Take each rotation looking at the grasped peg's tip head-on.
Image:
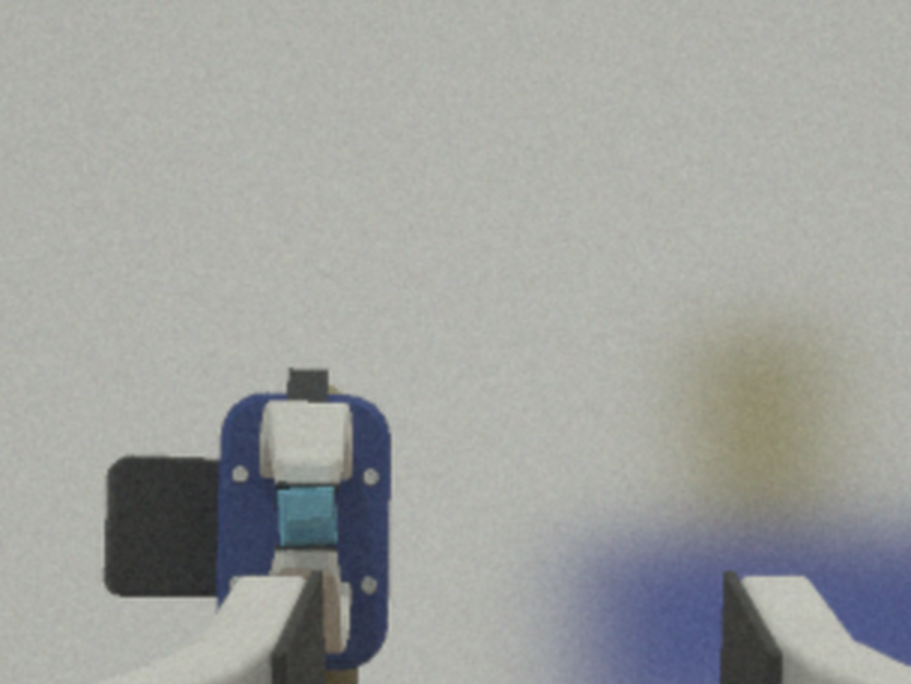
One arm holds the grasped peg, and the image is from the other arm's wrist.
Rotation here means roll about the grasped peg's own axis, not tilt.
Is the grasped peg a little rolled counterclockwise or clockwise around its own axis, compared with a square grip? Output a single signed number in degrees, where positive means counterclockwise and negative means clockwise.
4.3
